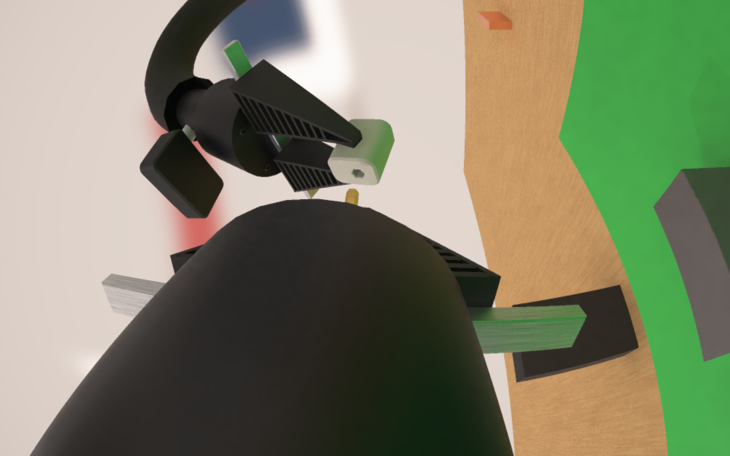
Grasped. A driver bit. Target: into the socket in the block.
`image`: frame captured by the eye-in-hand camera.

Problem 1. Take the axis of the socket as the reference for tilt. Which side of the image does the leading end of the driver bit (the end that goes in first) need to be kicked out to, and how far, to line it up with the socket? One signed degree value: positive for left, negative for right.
-10°
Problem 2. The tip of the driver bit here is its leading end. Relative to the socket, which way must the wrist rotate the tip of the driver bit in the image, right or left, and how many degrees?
Right, 10 degrees
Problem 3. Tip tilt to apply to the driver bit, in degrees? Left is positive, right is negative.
-10°
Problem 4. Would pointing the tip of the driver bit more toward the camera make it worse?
No
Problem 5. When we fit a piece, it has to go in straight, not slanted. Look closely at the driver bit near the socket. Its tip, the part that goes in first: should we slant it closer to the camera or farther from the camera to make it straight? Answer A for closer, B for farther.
A
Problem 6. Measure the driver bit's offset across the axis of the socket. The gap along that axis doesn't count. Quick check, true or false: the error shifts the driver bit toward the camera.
True
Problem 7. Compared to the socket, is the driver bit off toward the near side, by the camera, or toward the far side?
Toward the near side, 2.1 mm.
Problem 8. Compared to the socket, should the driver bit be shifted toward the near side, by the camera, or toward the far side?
Toward the far side, 2.1 mm.
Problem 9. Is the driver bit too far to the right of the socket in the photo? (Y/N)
Y
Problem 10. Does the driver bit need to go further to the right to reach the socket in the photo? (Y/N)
N
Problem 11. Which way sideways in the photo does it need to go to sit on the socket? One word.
left
